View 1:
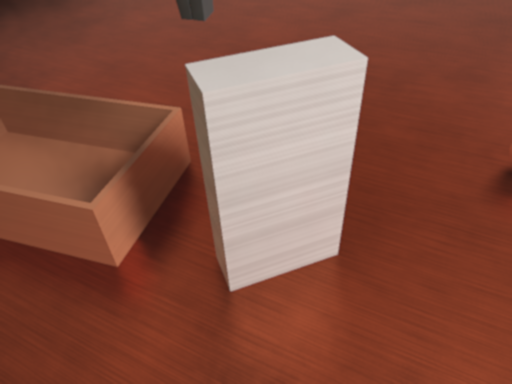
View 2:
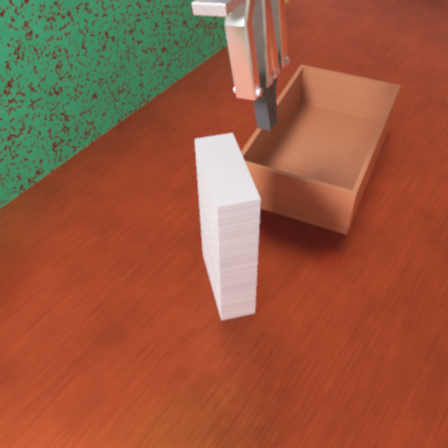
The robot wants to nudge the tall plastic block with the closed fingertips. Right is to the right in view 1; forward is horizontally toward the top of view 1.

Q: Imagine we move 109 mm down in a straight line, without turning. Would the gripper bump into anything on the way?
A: Yes
